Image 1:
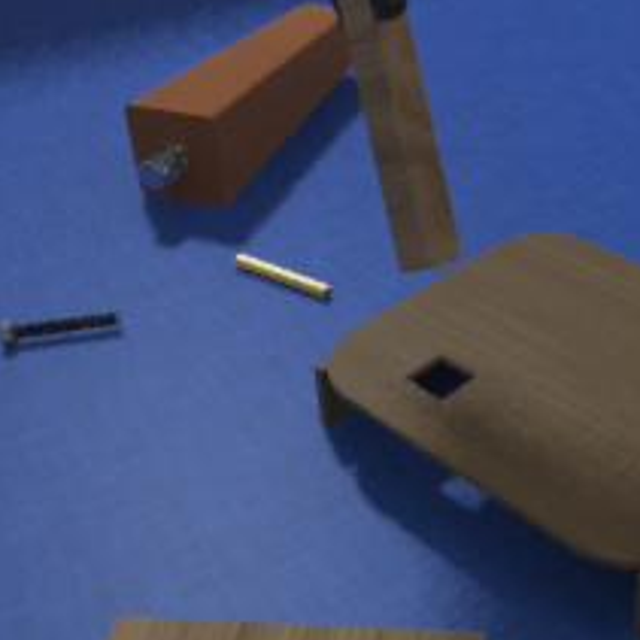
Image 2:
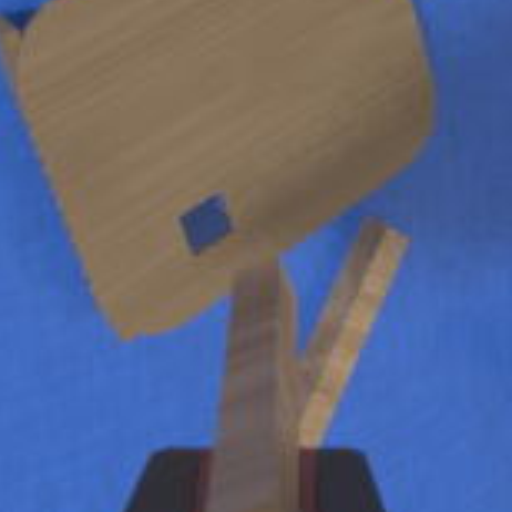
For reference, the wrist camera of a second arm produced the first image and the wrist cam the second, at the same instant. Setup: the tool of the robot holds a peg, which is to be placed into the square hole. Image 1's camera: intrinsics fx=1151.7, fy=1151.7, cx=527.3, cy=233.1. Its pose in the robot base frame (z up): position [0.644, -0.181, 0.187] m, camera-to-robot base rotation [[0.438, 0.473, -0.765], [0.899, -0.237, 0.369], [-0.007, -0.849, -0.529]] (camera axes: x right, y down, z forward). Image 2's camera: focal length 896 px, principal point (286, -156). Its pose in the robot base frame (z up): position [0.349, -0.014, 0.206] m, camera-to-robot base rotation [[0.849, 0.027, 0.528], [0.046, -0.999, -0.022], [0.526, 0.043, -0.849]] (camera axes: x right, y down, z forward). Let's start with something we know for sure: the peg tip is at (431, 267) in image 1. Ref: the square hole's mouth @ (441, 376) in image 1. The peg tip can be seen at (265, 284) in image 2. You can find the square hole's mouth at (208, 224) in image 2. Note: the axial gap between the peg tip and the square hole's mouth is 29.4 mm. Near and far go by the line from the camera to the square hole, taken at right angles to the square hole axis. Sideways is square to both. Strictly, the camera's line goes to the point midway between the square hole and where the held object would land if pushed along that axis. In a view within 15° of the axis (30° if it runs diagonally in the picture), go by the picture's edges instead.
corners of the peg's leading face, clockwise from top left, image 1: (400, 274), (433, 265), (463, 259), (429, 269)
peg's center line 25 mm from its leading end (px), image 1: (406, 154)
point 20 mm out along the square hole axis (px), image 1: (437, 305)
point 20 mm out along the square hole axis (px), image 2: (249, 261)
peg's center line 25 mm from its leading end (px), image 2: (262, 352)
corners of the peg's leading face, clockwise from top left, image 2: (234, 270), (279, 253), (296, 297), (252, 315)
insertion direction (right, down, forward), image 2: [-0.53, -0.04, 0.85]
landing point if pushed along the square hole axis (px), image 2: (202, 227)
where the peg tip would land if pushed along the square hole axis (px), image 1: (438, 373)
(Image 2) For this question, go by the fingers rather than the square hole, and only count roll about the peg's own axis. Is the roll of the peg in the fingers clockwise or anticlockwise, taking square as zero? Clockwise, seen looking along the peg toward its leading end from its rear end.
anticlockwise
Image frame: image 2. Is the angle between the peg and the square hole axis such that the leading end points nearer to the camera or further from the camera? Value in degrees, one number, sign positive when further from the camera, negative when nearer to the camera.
25
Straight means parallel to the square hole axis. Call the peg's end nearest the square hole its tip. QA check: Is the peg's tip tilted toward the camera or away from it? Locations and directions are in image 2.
The tip is tilted 25° away from the camera.
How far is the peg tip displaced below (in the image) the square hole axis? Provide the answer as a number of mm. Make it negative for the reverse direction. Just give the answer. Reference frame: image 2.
1
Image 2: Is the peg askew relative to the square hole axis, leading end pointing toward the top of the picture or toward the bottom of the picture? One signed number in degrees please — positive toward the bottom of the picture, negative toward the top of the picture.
-21
